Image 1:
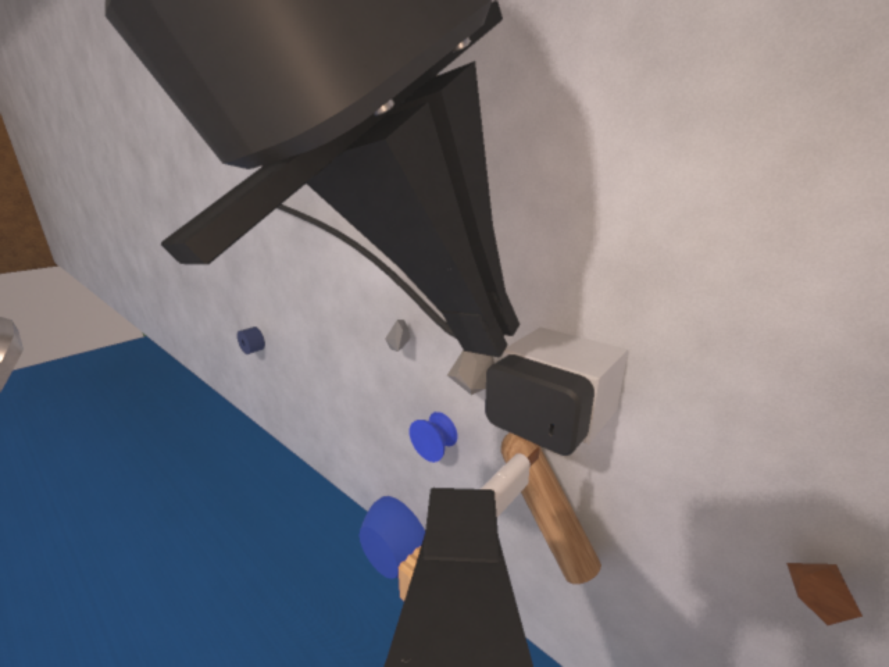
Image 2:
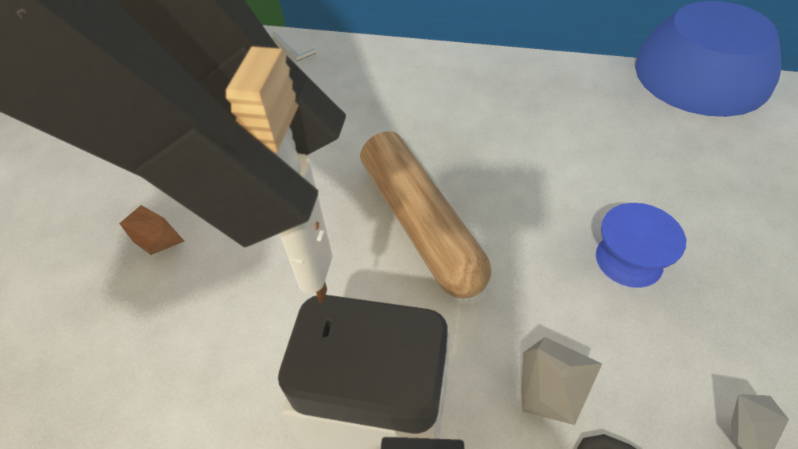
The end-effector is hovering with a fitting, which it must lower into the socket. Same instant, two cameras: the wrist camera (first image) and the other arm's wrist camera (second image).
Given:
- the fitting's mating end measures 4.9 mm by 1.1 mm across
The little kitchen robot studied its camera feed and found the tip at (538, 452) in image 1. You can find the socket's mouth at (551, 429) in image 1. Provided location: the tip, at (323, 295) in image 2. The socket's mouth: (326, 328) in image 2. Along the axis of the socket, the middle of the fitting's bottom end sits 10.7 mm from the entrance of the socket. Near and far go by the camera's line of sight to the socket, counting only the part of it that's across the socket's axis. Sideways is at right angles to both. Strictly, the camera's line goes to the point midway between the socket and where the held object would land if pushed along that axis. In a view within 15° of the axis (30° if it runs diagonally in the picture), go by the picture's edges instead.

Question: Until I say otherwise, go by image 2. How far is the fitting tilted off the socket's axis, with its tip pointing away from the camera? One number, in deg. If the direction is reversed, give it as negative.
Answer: 0

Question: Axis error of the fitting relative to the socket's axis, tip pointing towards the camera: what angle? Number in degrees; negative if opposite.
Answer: 0

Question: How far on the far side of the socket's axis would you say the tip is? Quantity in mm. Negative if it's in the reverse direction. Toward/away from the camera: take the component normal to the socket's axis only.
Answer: 3.6

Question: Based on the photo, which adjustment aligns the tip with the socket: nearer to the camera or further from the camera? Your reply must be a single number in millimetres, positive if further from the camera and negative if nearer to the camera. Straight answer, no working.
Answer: -3.6

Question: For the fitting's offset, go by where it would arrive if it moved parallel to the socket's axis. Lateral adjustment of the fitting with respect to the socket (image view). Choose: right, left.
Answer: Left
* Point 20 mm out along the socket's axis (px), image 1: (525, 455)
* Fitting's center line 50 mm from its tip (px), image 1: (455, 538)
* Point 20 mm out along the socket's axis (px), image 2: (314, 290)
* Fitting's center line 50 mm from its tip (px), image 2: (282, 158)
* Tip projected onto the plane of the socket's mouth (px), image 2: (329, 315)
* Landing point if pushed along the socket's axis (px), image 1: (551, 438)

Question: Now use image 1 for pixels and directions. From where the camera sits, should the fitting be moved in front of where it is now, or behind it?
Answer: in front

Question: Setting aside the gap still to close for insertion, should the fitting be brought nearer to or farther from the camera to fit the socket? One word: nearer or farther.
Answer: nearer
